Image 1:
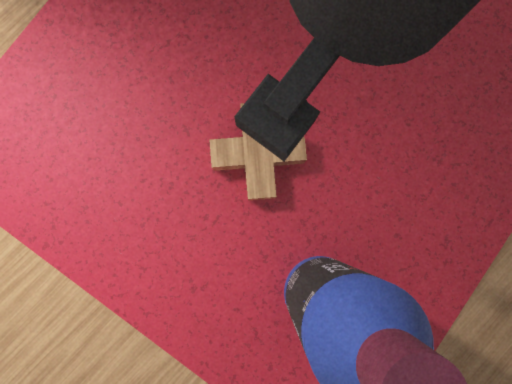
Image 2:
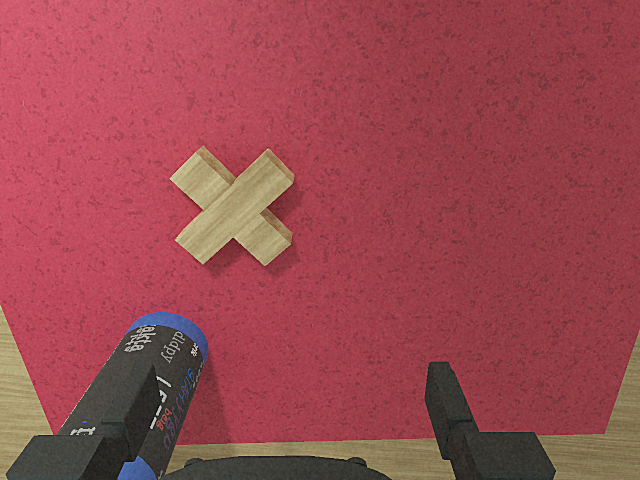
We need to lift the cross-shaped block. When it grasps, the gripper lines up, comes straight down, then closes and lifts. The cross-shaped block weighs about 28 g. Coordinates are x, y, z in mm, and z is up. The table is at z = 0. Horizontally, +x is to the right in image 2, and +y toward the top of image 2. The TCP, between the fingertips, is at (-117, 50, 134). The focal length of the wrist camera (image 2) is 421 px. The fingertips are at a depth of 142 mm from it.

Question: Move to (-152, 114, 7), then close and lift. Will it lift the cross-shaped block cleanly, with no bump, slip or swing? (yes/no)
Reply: no

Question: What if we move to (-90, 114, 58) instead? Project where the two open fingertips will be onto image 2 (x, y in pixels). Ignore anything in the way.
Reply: (256, 144) and (461, 143)

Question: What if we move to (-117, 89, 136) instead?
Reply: (134, 284) and (441, 282)
